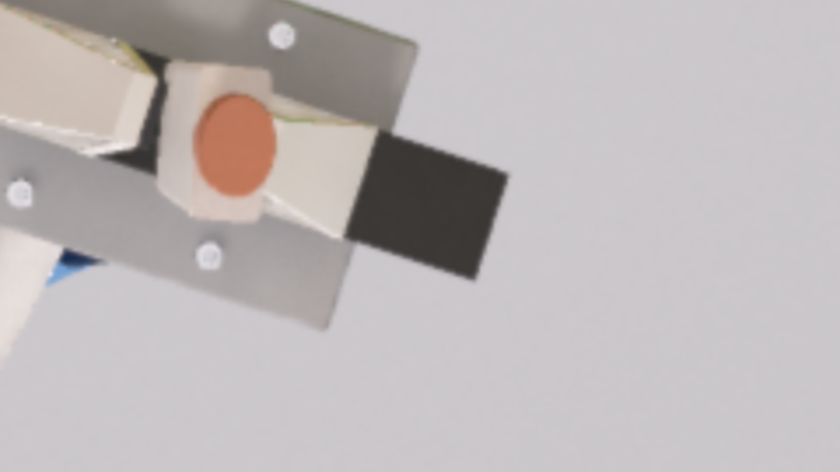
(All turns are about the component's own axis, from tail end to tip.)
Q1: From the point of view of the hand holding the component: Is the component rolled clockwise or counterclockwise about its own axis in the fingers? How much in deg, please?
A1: clockwise, 14°
